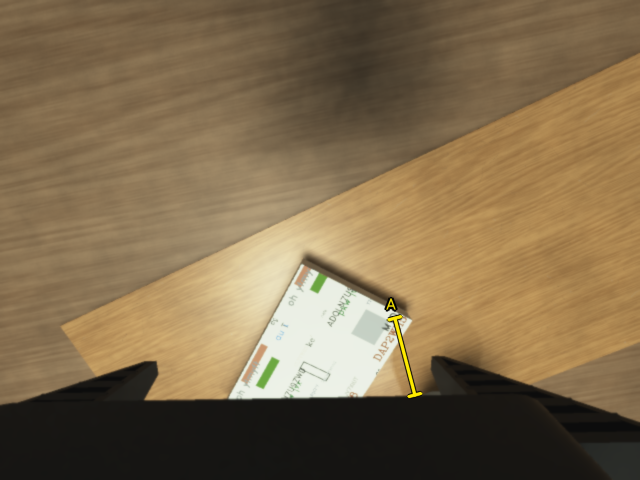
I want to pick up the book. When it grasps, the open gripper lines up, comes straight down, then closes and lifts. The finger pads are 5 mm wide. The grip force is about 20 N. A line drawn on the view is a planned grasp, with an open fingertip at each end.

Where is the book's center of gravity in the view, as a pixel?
(314, 360)
